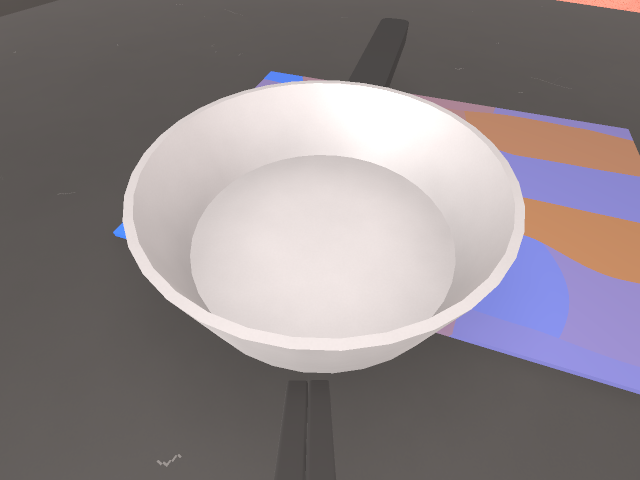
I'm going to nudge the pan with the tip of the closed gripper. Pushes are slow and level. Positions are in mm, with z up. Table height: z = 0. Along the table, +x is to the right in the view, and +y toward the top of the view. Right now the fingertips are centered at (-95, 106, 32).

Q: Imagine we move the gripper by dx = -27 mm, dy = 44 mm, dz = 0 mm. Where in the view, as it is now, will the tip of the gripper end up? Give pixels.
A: (237, 278)

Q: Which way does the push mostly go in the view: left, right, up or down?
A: up

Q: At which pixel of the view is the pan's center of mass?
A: (327, 205)

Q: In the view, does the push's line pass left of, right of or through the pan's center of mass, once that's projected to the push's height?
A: Left of it

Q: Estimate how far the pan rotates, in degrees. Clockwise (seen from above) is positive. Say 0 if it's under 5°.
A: 17

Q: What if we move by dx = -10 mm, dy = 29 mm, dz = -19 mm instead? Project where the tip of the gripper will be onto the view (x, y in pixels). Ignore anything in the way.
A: (284, 338)

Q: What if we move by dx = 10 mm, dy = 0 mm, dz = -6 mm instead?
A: (341, 413)
